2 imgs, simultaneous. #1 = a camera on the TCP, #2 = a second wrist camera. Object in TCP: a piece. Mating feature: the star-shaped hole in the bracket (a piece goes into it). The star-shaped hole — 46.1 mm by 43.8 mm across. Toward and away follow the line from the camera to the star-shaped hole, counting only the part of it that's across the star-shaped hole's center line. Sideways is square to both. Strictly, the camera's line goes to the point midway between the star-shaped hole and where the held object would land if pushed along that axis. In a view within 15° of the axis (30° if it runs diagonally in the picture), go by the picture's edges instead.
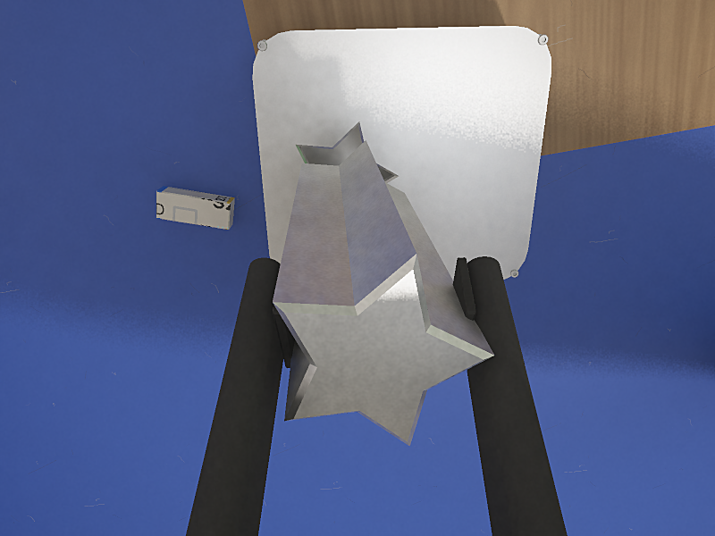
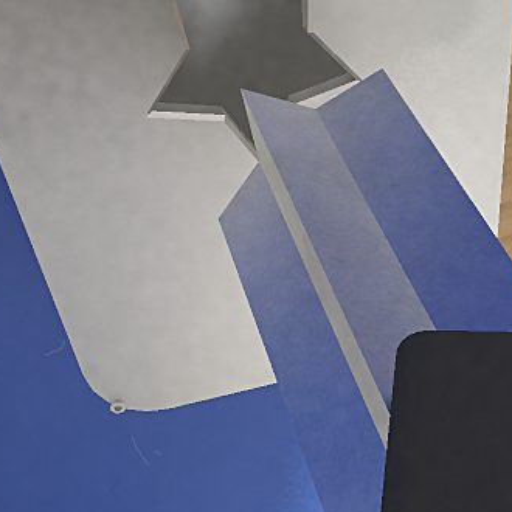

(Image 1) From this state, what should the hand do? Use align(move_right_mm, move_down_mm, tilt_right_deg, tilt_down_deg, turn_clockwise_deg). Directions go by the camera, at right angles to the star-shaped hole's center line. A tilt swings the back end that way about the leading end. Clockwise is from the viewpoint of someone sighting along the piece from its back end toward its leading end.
align(-3.1, 2.5, -3, -1, 0)
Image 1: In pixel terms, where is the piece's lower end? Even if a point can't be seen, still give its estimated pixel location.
(349, 194)
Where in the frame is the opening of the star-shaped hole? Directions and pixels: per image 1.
(342, 177)
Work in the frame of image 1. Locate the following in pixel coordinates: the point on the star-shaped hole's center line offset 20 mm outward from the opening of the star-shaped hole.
(342, 187)
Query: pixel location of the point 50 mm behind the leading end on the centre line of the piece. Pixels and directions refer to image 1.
(356, 238)
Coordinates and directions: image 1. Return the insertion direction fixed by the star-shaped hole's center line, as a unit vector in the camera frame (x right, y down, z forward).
[0.00, -0.41, 0.91]
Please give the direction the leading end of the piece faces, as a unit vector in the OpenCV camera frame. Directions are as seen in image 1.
[-0.05, -0.41, 0.91]
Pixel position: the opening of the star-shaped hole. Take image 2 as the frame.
(253, 62)
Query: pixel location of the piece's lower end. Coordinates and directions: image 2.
(318, 165)
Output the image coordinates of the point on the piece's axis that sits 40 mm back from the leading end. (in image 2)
(384, 295)
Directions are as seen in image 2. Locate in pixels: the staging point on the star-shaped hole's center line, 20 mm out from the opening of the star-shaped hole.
(276, 103)
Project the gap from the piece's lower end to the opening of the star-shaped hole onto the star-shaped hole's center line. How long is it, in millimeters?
40.6 mm
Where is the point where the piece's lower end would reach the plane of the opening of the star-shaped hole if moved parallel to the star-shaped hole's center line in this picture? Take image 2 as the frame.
(266, 75)
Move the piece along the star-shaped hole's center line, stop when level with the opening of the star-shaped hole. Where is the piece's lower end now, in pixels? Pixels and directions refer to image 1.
(349, 171)
